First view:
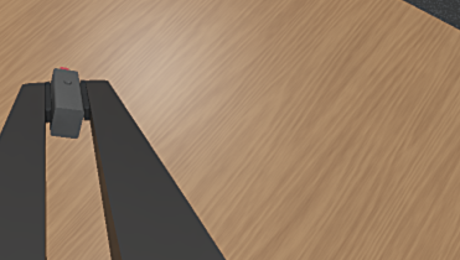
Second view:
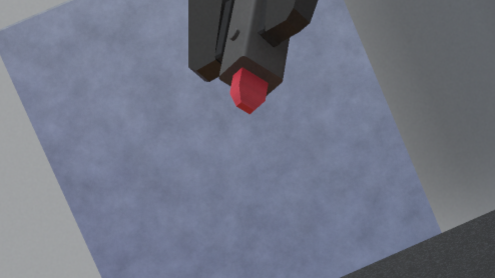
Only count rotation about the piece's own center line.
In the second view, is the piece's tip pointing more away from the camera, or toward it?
toward
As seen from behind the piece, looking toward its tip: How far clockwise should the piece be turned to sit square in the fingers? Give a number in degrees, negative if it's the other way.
-12
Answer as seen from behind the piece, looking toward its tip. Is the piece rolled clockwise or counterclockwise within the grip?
clockwise
